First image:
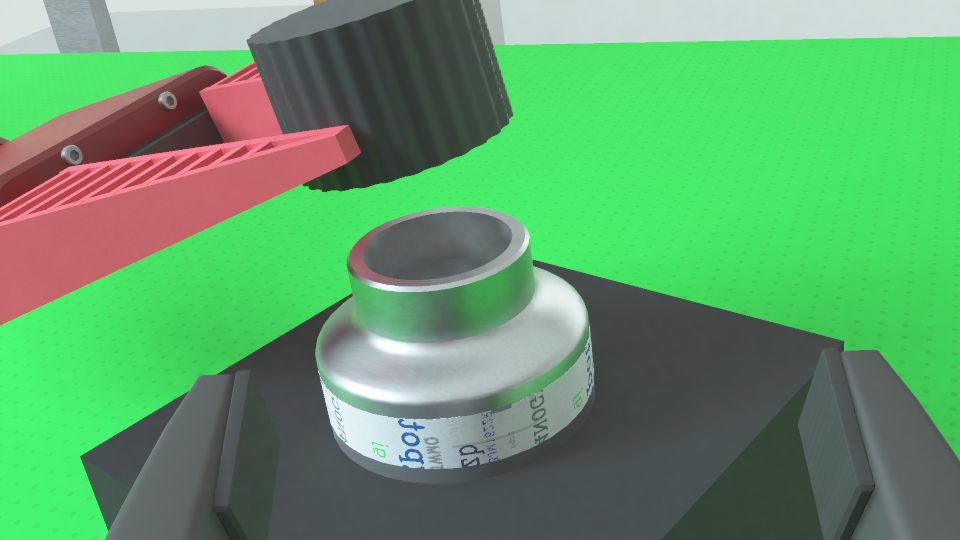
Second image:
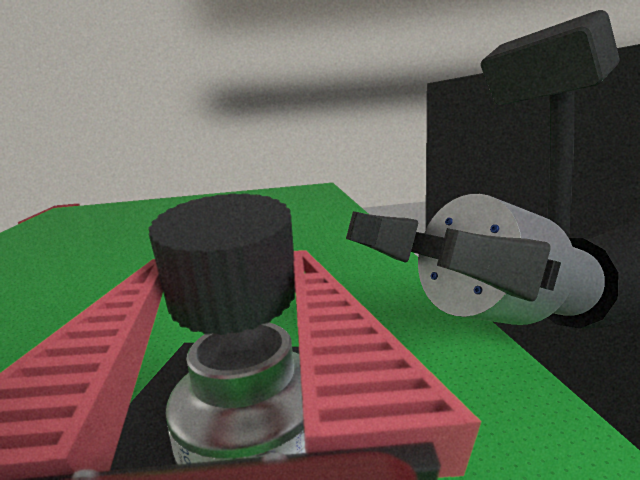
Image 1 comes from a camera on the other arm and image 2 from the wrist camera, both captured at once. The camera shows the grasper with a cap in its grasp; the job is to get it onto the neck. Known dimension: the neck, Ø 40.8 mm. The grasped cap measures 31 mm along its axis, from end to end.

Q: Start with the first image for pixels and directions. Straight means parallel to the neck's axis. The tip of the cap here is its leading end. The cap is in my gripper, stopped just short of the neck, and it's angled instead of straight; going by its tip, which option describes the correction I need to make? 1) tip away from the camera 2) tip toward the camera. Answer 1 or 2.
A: 1
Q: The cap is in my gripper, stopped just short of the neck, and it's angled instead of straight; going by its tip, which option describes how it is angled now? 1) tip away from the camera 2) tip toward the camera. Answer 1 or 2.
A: 2
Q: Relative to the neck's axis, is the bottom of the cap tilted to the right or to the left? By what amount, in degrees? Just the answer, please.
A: right, 9 deg
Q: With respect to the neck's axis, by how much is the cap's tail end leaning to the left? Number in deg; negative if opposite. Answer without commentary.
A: 9
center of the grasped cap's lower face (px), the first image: [406, 144]
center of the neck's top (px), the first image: [437, 243]
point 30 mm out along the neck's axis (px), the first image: [415, 114]
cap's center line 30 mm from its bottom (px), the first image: [359, 5]
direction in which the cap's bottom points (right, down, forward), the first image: [0.29, 0.88, 0.38]
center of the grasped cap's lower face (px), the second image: [233, 293]
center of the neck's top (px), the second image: [239, 345]
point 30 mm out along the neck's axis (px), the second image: [229, 274]
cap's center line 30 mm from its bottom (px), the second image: [221, 219]
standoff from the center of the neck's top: 23.6 mm
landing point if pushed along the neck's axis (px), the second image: [241, 348]
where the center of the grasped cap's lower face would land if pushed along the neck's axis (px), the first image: [423, 244]
